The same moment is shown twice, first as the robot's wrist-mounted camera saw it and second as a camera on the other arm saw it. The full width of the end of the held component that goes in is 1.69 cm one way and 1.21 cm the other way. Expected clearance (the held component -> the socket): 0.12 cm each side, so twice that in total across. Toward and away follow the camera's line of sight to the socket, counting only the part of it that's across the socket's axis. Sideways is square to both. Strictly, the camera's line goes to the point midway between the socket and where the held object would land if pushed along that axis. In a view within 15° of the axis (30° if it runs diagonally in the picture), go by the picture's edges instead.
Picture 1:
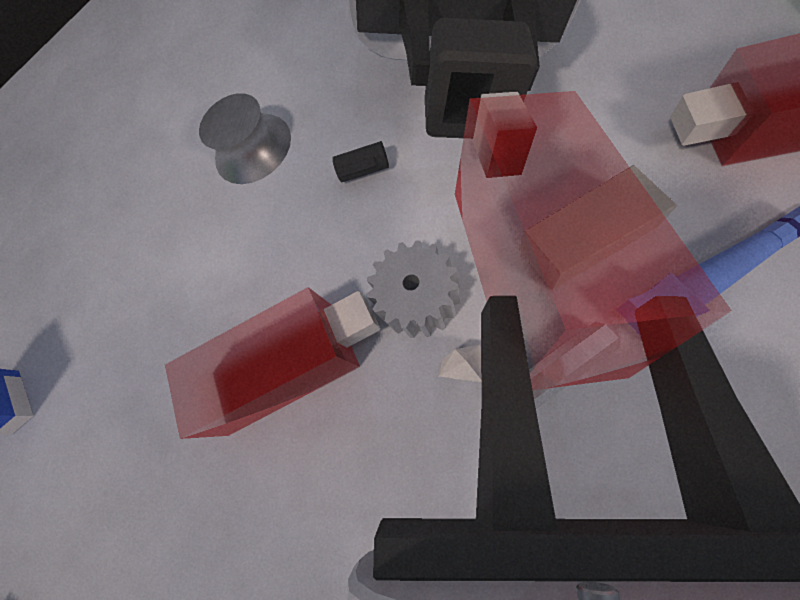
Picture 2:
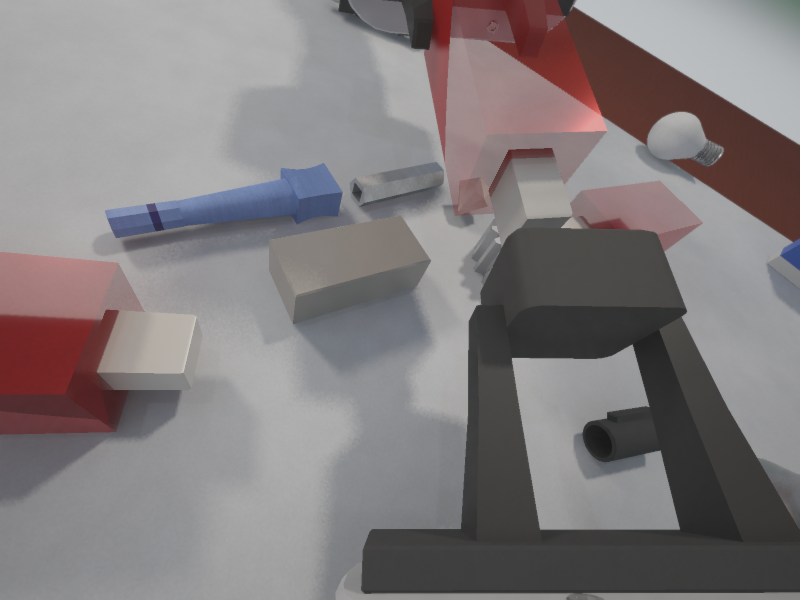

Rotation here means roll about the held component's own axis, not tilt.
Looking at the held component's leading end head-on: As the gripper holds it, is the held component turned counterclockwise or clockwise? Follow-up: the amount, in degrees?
0°
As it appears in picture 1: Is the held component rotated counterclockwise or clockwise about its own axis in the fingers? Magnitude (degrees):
0°
